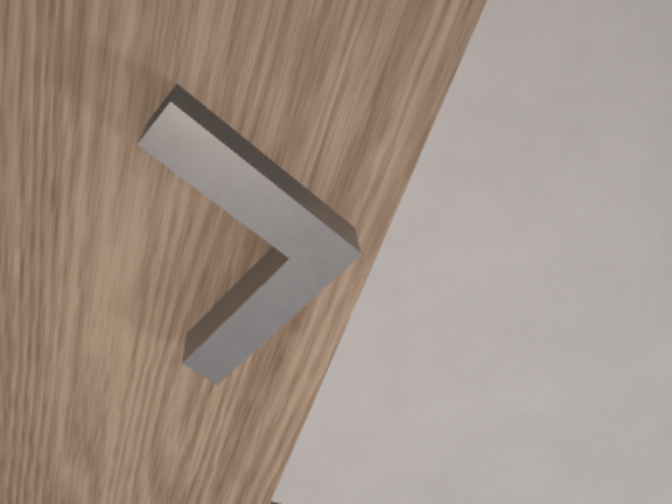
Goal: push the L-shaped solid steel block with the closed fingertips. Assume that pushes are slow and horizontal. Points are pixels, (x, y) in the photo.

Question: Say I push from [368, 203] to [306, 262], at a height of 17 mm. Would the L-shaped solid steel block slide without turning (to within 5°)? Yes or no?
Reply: No
